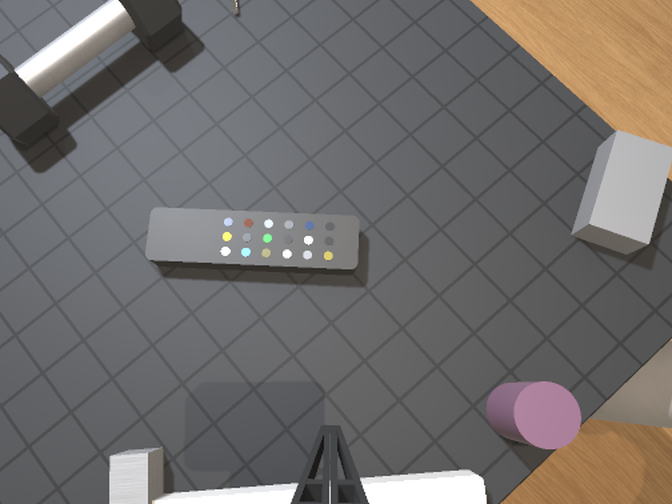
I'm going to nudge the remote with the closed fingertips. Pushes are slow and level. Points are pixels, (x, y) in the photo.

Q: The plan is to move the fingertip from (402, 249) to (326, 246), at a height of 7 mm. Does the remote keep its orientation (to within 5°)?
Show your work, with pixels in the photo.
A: In the photo, it goes mostly left.
The center of mass is at (254, 241).
The push's line passes through the center of mass.
Pushing left, through the center of mass, slides it with almost no turn.
Answer: Yes.
